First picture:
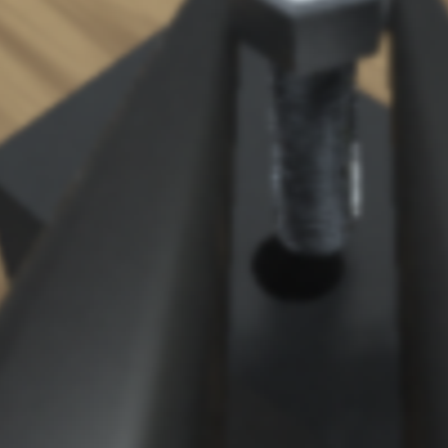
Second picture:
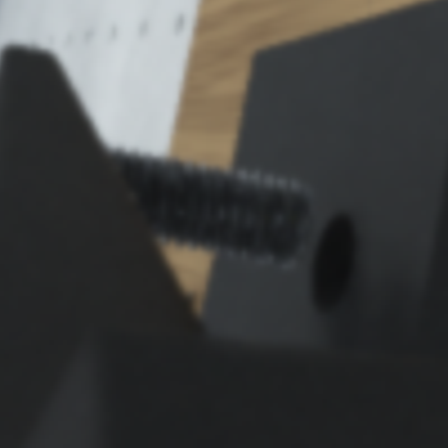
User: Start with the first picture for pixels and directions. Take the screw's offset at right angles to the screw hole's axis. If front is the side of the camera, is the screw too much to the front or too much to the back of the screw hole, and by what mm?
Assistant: Too much to the back, 1.9 mm.

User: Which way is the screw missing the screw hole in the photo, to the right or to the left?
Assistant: It's missing it to the right.

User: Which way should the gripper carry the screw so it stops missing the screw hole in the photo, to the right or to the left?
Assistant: It should carry it to the left.

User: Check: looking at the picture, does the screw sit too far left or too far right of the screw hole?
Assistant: Too far right
